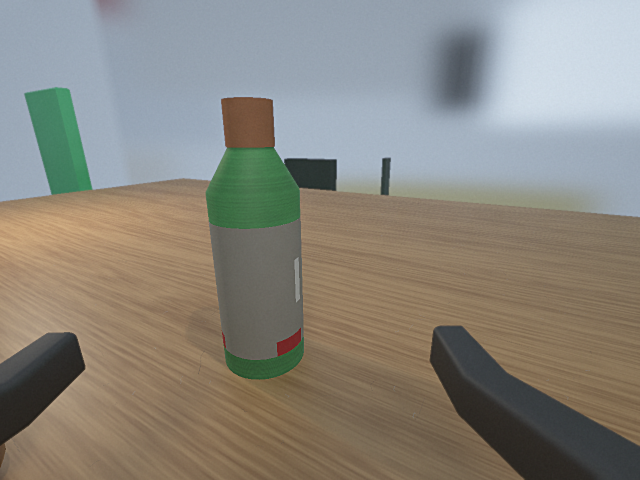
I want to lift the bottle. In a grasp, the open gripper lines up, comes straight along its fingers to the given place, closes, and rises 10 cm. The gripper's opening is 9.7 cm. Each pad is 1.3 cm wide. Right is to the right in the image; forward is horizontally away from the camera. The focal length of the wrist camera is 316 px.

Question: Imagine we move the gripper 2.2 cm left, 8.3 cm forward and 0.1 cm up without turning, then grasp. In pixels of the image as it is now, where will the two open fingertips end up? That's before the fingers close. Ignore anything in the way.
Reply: (152, 248) and (336, 246)

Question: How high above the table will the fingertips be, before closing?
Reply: 8.9 cm

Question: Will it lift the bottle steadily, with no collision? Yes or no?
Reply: No

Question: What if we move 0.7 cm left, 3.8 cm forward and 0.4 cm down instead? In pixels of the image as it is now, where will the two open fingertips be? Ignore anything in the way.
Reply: (134, 298) and (380, 294)

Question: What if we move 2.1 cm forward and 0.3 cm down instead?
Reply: (127, 320) and (410, 315)

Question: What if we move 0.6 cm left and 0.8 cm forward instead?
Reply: (80, 335) and (401, 329)

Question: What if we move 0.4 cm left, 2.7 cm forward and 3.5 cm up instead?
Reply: (104, 207) and (403, 204)

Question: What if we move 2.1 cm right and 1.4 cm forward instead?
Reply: (178, 323) and (481, 318)

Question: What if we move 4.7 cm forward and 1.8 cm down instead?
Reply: (168, 318) and (391, 314)
